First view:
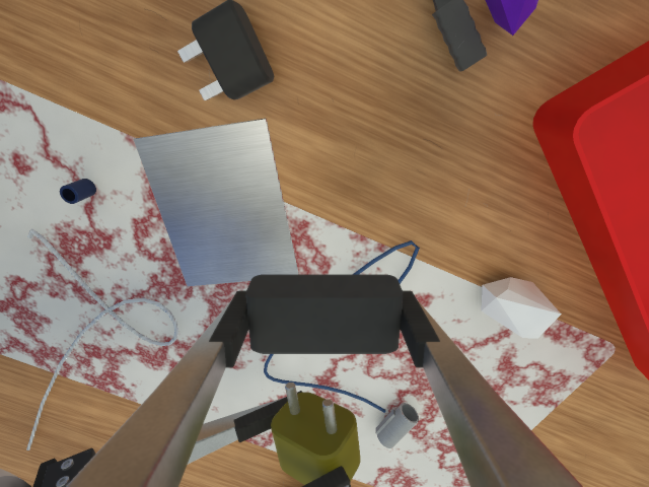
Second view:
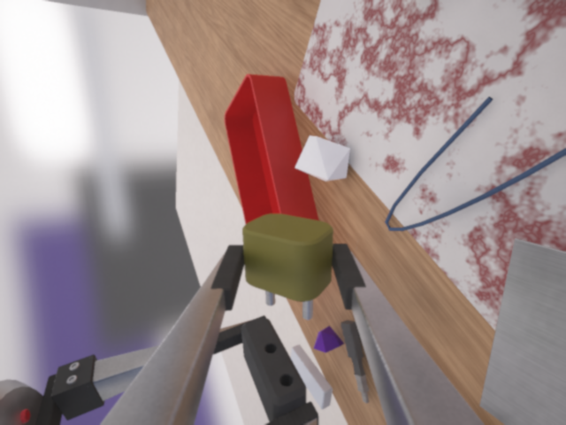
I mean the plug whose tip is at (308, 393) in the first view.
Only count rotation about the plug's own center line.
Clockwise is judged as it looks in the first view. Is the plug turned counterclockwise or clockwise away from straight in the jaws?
counterclockwise
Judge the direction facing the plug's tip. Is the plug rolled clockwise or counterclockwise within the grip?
counterclockwise
